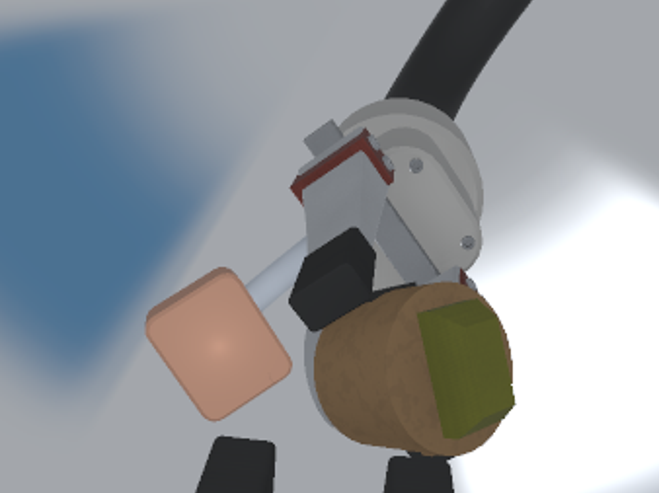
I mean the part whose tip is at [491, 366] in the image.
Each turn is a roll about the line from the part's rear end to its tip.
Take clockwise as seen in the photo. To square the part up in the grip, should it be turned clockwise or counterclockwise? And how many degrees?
counterclockwise, 29 deg
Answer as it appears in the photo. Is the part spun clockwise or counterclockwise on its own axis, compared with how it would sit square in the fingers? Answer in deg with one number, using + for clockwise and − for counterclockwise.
+29
